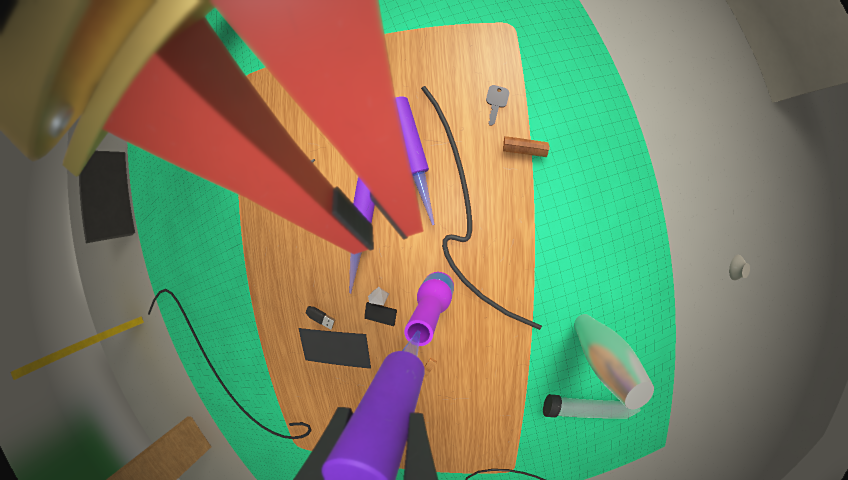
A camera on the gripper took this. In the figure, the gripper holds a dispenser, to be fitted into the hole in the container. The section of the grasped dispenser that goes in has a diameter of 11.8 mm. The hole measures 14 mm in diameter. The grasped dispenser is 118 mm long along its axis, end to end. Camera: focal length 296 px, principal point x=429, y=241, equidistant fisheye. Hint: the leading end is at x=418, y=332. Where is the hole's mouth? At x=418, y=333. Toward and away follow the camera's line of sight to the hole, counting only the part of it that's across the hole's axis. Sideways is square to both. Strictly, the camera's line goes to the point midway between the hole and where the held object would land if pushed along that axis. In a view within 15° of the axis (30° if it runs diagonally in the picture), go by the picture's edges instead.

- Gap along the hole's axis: 0.2 mm
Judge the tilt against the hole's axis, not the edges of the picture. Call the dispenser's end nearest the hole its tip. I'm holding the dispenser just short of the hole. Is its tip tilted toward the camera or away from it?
Away from the camera.
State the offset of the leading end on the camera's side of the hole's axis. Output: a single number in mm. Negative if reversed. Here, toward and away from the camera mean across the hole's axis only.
0.9
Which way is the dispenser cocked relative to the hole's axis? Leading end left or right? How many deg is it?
Left, 1 deg
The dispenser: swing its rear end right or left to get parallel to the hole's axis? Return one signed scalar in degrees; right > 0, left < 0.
-1
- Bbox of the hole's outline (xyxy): [407, 323, 429, 343]
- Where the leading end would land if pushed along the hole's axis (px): x=418, y=331
